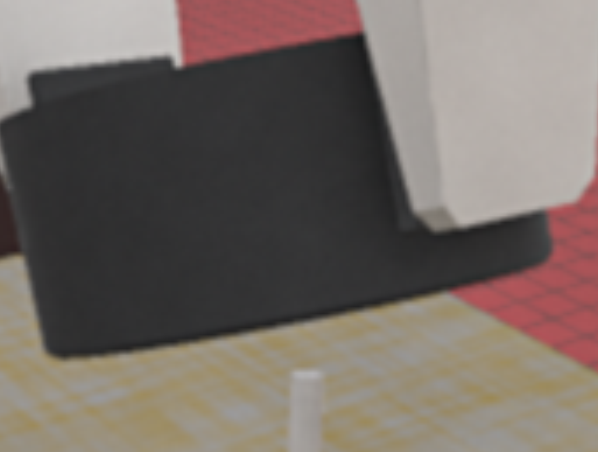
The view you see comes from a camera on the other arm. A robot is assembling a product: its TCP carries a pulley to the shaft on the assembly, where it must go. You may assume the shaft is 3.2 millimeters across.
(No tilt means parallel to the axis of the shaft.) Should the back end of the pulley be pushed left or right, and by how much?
Right, 14°
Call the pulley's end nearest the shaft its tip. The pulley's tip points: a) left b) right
b
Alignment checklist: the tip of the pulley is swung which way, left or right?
right
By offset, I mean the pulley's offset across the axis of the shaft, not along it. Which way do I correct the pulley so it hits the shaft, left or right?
right
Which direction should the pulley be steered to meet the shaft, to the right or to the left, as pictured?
It should be steered to the right.
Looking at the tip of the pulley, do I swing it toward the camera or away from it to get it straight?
Away
